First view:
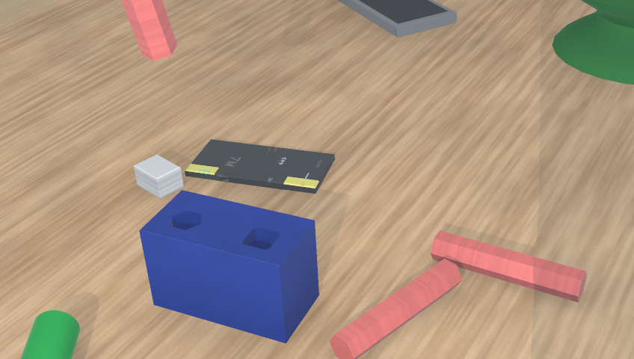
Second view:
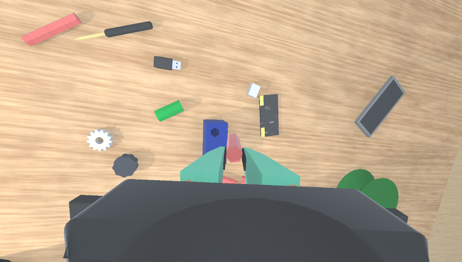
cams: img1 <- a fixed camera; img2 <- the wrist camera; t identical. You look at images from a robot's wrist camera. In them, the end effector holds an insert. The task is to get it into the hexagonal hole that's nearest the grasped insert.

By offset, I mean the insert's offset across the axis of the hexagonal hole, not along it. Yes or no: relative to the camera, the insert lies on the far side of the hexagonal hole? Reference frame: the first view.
Yes

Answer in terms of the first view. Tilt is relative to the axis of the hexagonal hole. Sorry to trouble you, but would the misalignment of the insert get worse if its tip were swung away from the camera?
Yes

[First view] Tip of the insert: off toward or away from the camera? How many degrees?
Away, 11°

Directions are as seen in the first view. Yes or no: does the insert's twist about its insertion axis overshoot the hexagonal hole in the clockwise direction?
Yes

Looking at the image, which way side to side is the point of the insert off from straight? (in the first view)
Right

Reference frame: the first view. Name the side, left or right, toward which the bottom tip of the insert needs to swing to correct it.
left

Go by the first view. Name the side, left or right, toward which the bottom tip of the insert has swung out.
right
